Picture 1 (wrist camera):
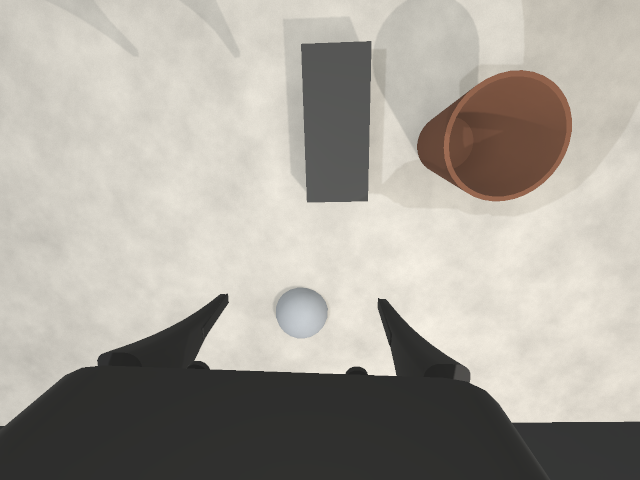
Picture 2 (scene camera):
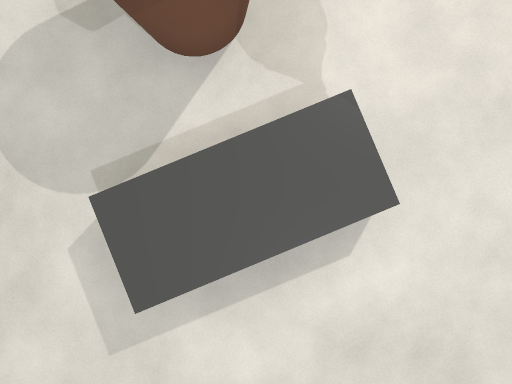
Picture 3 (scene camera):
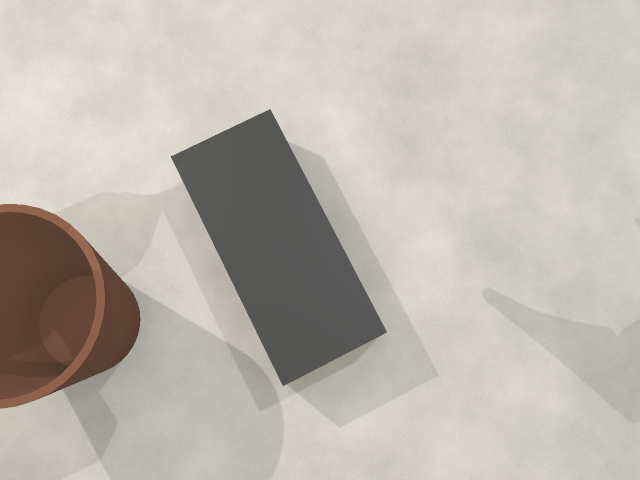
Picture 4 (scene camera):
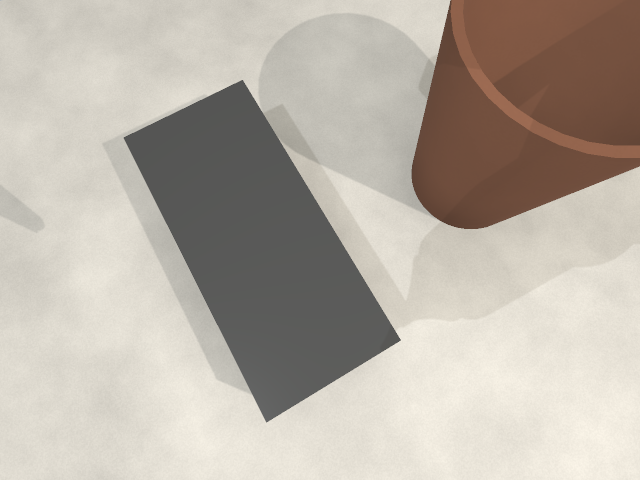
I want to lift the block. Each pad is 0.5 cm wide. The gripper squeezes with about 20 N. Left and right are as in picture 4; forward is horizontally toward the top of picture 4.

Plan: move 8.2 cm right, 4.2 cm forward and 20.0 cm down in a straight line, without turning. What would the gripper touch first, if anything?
Nothing
